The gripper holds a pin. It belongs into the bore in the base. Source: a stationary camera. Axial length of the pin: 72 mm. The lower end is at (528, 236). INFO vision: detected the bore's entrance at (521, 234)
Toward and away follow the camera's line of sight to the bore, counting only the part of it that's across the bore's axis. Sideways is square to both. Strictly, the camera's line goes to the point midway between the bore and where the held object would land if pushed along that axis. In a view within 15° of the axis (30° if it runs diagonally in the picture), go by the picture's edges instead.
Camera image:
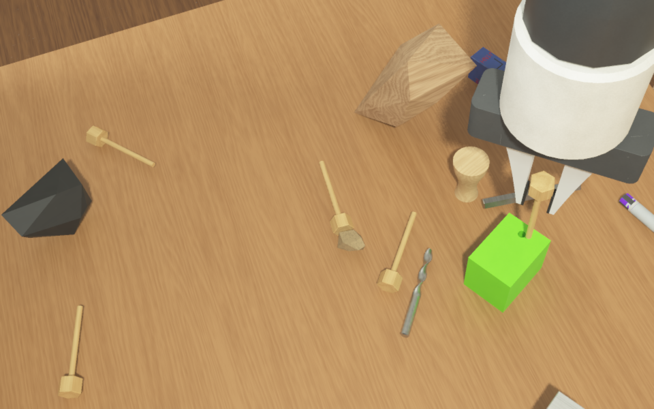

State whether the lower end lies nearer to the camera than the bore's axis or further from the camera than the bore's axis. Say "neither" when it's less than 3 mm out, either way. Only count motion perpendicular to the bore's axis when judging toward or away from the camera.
nearer
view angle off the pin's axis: 31.5°
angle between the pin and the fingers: 1.2°
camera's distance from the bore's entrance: 60.8 cm
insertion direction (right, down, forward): [0.07, 0.53, 0.84]
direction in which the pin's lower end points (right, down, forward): [0.08, 0.54, 0.84]
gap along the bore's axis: 10 mm
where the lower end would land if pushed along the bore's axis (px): (526, 242)
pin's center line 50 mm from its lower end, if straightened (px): (539, 199)
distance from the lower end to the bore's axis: 8 mm
